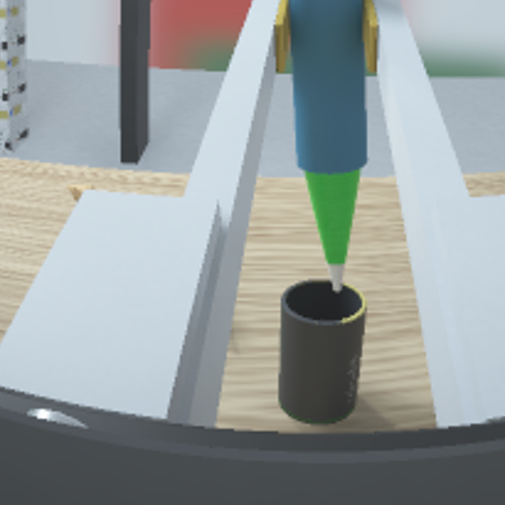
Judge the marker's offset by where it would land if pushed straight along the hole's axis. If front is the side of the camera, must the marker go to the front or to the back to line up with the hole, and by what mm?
To the back, 20.8 mm.
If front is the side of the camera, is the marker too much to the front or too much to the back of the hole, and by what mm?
Too much to the front, 20.8 mm.
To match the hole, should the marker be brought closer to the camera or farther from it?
Farther
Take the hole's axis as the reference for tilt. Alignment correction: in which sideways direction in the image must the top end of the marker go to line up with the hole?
Right
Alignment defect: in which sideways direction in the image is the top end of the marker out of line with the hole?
Left
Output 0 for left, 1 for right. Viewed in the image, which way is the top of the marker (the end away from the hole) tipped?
0
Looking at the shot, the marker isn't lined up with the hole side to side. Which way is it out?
Right
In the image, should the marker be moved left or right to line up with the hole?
Left
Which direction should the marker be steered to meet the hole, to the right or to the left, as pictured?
It should be steered to the left.
